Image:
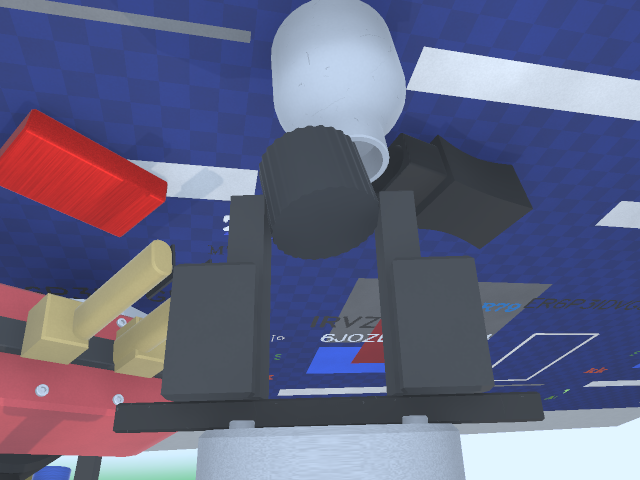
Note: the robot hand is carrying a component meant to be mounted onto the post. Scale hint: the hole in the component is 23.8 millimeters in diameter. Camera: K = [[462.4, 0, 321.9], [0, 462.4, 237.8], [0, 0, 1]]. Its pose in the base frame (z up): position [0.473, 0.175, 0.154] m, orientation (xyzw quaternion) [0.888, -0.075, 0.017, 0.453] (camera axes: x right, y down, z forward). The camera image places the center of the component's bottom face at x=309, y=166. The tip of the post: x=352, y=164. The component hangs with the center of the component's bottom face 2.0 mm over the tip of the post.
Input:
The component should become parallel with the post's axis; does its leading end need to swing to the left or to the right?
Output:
right

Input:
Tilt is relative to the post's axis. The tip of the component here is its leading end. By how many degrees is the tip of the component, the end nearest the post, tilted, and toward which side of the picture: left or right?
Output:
7° to the left

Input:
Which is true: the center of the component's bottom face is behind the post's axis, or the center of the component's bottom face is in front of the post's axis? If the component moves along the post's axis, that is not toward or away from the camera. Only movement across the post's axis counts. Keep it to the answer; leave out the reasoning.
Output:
in front

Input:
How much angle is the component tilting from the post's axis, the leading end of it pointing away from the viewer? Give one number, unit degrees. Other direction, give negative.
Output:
0

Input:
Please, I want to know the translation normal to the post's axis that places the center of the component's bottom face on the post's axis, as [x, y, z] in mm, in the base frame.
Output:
[12.7, -4.1, 0.0]

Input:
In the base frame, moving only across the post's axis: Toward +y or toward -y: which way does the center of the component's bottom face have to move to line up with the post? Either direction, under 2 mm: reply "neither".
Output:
-y

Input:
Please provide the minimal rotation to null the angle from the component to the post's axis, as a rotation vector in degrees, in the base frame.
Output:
[0, -7, 0]

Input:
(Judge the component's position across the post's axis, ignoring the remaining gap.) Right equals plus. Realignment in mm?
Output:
12.7 mm

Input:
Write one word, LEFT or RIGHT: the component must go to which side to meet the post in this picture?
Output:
RIGHT

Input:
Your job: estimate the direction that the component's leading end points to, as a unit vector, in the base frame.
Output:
[-0.13, 0.00, -0.99]
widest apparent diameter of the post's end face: 72 px
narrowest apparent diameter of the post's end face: 50 px
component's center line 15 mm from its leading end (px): x=320, y=203
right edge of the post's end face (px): x=388, y=158
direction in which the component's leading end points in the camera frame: [-0.22, -0.78, 0.59]
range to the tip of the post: 14.0 cm
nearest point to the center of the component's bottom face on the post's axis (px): x=353, y=169
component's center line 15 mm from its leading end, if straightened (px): x=313, y=205
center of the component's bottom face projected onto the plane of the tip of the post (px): x=308, y=161
